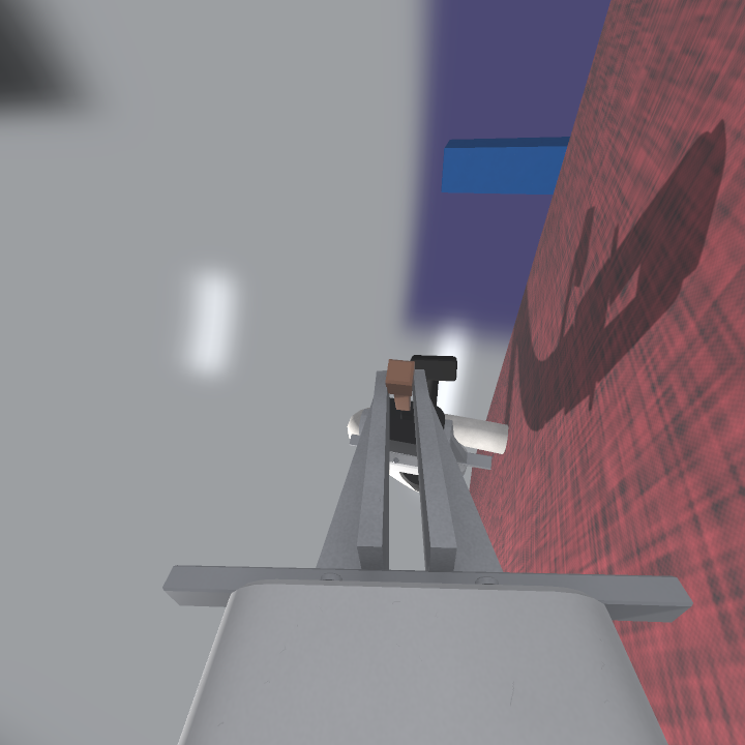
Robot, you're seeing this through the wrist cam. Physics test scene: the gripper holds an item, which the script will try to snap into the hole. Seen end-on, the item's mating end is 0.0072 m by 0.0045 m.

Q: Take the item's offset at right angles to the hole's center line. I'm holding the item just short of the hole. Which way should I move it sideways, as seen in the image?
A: Right.
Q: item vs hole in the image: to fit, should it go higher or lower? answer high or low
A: high
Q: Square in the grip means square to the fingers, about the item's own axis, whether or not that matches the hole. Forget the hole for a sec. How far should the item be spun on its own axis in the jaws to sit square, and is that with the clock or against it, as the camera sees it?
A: 9 degrees against the clock
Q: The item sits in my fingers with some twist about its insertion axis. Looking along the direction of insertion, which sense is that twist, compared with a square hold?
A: Clockwise
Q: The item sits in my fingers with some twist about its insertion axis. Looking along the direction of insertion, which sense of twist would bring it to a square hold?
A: Counterclockwise
